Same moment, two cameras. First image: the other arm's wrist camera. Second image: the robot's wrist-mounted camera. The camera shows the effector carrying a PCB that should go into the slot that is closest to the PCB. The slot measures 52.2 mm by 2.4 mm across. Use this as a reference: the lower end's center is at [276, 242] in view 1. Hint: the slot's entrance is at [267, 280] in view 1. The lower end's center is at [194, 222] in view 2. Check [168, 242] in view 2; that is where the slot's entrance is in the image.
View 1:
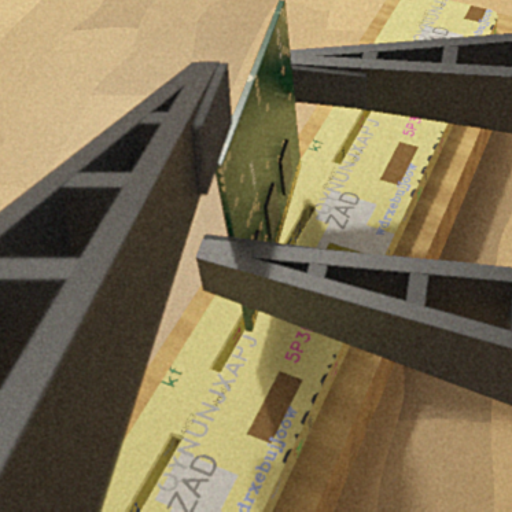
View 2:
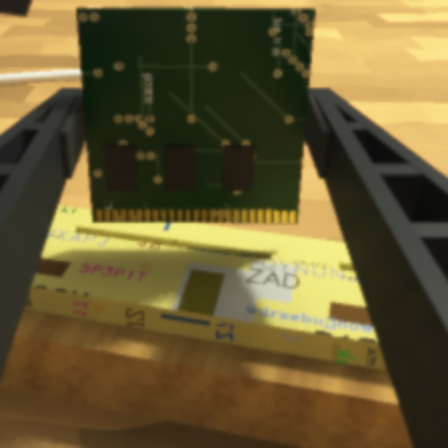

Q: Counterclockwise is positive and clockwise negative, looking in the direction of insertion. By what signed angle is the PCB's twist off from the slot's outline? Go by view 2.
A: +12.8°
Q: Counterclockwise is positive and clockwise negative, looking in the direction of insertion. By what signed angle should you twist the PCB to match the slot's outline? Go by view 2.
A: -12.8°
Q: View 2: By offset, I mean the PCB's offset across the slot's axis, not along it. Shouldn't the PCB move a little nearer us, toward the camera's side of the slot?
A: No
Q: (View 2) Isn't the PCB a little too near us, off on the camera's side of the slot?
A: Yes
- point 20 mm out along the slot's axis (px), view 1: [260, 228]
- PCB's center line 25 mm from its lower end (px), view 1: [266, 172]
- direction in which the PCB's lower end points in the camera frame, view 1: [0.01, 0.74, 0.67]
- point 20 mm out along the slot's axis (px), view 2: [167, 174]
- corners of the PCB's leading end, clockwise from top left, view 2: [95, 219], [294, 220], [295, 224], [94, 223]
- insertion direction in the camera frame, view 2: [0.00, 0.92, 0.40]
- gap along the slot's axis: 7 mm
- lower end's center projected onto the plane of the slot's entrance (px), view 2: [194, 244]
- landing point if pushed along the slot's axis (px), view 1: [278, 259]
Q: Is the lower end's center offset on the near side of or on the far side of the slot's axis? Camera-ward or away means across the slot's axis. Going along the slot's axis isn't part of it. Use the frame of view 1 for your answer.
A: far side
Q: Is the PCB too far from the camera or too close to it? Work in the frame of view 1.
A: Too far from the camera, by 6 mm.
